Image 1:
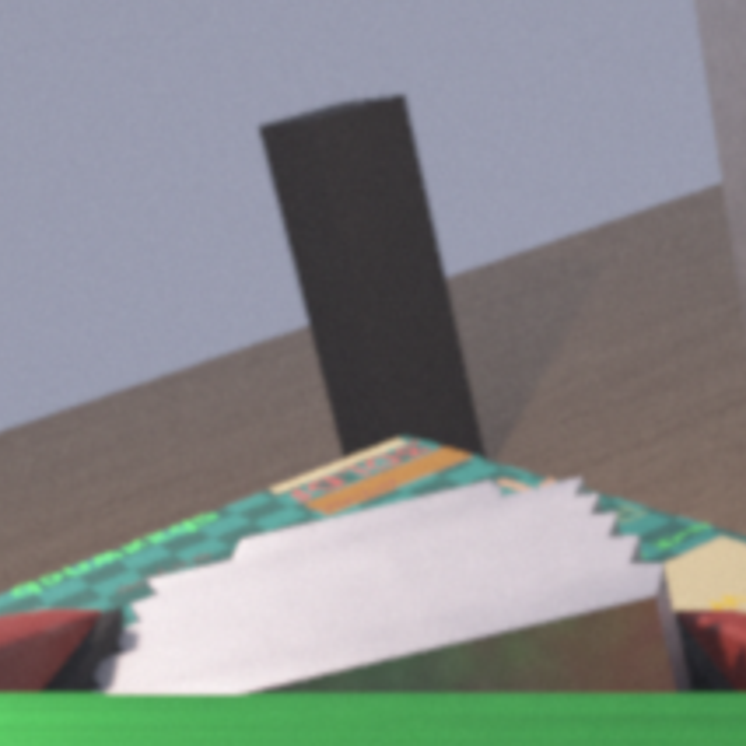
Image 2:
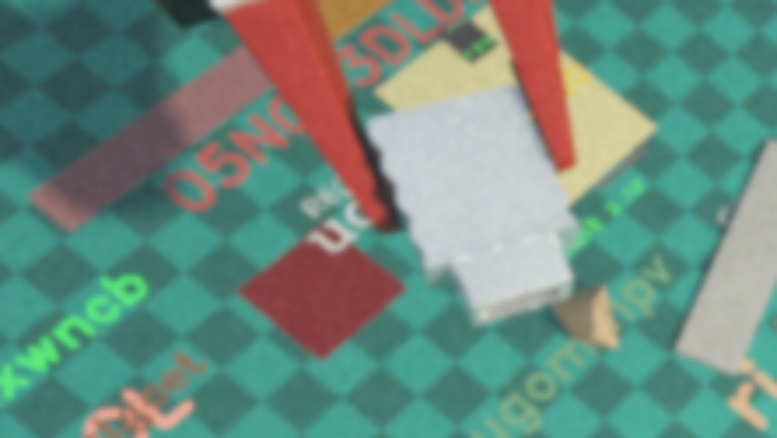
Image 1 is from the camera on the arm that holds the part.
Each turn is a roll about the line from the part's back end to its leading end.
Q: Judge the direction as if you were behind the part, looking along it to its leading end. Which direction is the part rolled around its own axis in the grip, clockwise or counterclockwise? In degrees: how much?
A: counterclockwise, 14°
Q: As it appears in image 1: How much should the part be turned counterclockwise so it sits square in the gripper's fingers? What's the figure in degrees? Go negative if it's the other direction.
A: -14
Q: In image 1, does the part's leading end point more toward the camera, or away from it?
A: away
